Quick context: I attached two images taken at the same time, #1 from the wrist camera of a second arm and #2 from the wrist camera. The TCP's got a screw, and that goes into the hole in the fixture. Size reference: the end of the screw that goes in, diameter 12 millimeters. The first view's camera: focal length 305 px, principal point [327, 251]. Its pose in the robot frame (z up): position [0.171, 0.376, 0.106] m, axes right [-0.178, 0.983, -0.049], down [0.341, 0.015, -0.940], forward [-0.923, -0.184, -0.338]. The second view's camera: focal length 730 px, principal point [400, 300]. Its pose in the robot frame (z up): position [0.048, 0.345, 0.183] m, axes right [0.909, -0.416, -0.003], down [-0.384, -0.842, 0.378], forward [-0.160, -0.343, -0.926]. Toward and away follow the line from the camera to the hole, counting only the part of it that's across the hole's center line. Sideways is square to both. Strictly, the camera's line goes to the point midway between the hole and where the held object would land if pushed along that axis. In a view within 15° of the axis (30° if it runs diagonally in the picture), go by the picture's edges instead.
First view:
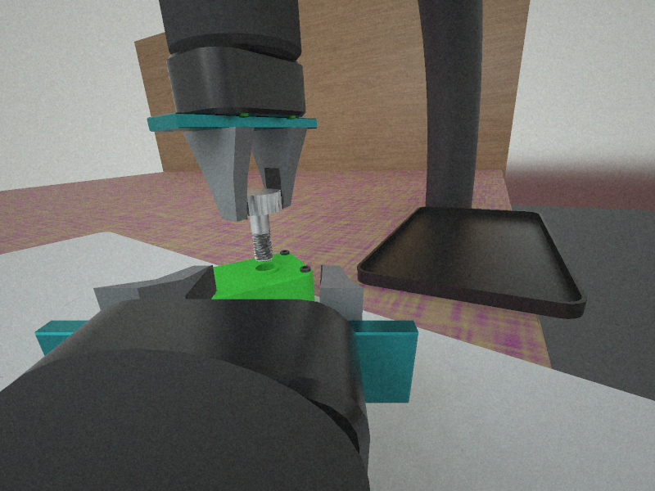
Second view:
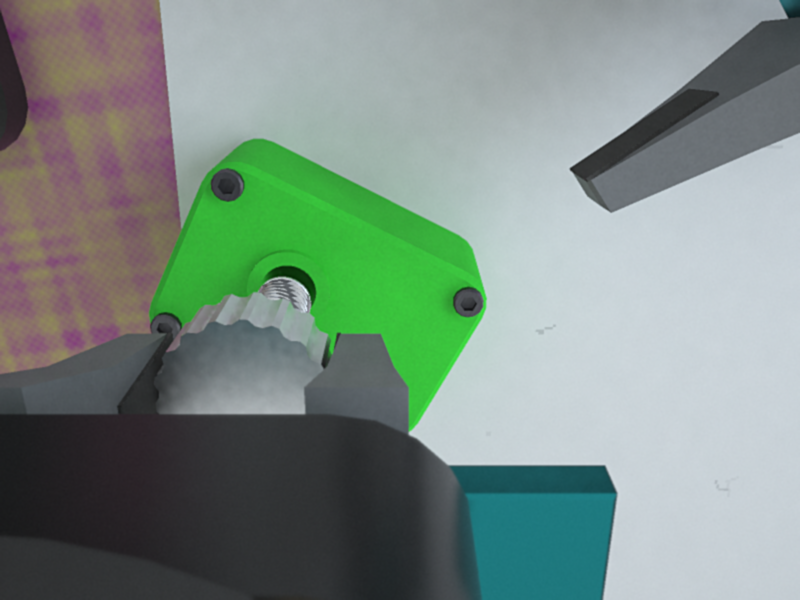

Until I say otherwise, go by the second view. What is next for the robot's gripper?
It's lined up and straight, so push it straight in.
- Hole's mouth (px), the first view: [265, 267]
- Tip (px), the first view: [264, 258]
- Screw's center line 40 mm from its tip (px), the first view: [256, 196]
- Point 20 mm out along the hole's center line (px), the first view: [261, 237]
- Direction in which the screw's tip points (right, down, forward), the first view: [0.05, 0.94, 0.34]
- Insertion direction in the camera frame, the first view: [0.05, 0.94, 0.34]
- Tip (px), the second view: [283, 301]
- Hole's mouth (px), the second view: [288, 291]
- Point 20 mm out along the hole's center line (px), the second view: [273, 328]
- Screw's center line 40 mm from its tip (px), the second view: [246, 393]
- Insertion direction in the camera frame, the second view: [0.00, -0.38, 0.93]
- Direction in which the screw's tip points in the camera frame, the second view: [0.01, -0.38, 0.93]
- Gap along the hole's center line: 0.6 cm
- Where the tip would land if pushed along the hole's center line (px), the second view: [287, 291]
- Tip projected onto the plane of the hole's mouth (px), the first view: [265, 267]
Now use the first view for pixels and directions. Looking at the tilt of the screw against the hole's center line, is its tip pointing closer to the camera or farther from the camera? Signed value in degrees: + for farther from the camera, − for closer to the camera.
0
